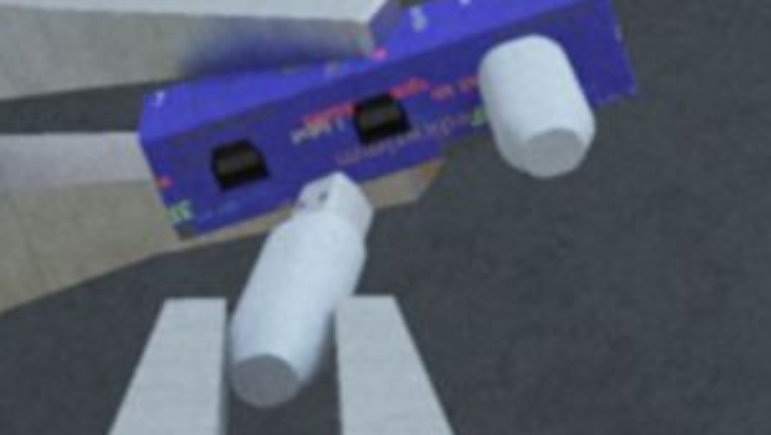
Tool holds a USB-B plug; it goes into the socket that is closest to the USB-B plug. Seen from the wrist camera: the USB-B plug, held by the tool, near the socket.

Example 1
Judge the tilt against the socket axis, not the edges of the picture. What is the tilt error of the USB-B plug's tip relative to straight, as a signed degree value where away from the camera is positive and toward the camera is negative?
-3°

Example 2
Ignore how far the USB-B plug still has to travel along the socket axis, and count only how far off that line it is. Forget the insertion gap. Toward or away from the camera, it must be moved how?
Toward the camera

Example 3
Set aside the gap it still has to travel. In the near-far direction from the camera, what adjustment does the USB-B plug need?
Move it nearer the camera.

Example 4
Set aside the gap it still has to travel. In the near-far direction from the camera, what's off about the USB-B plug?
It's too far from the camera.

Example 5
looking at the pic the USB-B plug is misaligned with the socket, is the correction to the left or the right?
to the right

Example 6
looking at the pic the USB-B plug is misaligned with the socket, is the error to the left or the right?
to the left

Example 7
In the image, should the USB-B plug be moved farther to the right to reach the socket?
Yes

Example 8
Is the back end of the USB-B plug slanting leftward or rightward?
It slants leftward.

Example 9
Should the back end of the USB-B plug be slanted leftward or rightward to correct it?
It should be slanted rightward.

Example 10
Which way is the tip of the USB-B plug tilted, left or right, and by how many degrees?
Right, 15 degrees

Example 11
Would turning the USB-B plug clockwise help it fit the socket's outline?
Yes.
